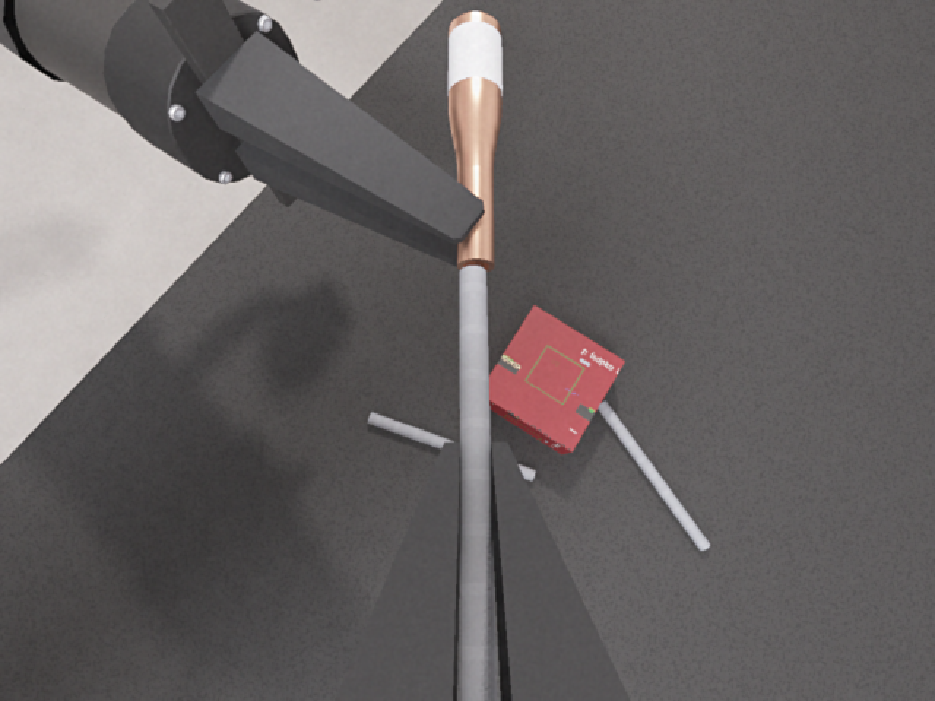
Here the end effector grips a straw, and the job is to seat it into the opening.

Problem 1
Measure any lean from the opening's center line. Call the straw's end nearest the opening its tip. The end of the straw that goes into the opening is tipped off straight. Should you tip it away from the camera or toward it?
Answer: toward

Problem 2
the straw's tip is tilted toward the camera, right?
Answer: no

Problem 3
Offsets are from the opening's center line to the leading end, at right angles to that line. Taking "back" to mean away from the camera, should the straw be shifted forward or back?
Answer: back

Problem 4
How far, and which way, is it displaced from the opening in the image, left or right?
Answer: 1 mm left
